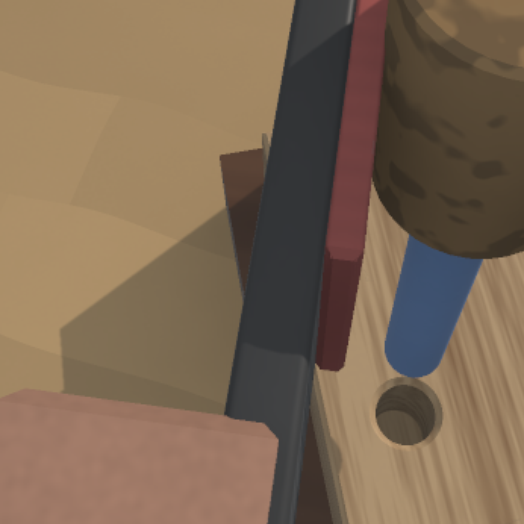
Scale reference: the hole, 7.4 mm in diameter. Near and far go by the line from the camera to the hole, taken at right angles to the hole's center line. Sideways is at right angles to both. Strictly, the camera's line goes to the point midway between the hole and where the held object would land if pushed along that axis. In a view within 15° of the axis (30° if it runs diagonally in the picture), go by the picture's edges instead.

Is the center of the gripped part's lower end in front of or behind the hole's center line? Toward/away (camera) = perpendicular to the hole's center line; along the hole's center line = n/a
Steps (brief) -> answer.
Tip at [413, 348], hole at [406, 413]
Gap along the axis ≈ 8.3 mm
Pushed straight in, it lands at [406, 368]
Its miss has a component of 40.5 px away from the viewer
Scale that way ≈ 7.86 px/mm
Offset = 40.5 / 7.86 = 5.2 mm
Answer: behind
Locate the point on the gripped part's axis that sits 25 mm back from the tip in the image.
[439, 268]
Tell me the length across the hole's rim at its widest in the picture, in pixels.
62
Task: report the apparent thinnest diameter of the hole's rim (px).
58
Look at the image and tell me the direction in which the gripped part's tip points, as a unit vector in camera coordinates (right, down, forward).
[0.00, 0.50, 0.86]
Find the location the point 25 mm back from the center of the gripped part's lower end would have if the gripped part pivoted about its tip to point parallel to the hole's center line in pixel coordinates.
[443, 268]
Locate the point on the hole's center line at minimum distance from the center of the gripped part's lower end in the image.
[413, 395]
